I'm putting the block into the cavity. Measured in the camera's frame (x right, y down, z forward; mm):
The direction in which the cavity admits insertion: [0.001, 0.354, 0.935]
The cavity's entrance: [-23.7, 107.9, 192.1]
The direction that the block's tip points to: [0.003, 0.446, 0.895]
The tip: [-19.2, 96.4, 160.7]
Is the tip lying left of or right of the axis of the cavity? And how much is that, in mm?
5 mm right
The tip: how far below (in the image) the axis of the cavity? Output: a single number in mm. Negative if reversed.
0
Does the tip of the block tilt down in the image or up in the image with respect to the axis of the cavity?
Down
